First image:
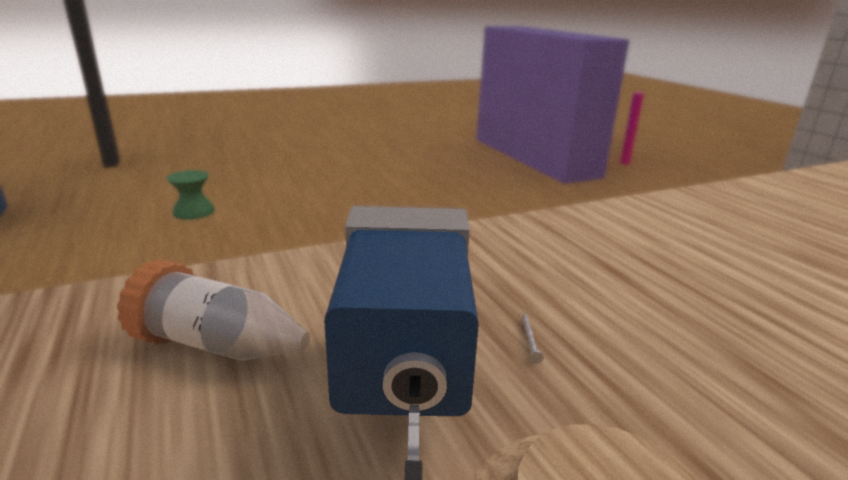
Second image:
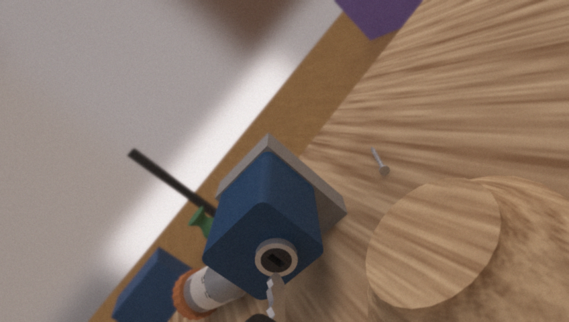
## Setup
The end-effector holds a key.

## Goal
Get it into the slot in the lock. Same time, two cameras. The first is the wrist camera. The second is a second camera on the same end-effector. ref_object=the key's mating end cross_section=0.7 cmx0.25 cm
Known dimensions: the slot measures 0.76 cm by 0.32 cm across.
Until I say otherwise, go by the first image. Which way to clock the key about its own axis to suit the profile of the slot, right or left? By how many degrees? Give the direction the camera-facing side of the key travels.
0 deg
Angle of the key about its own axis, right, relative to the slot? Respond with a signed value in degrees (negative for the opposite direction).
0
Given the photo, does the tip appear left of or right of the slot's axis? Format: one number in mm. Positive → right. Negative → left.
0.0
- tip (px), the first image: (414, 407)
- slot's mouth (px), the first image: (414, 386)
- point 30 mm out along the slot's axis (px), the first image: (412, 477)
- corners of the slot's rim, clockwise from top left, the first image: (409, 375), (420, 375), (420, 397), (408, 396)
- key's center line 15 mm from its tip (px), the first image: (413, 454)
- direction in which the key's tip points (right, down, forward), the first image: [0.00, -0.44, 0.90]
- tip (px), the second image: (275, 275)
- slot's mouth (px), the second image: (276, 260)
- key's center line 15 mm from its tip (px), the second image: (275, 305)
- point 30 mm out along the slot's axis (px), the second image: (274, 321)
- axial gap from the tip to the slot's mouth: 8.5 mm
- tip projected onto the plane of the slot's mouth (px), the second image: (275, 260)
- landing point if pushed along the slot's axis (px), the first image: (414, 385)
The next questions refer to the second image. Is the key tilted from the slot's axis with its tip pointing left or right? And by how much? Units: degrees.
1 deg left
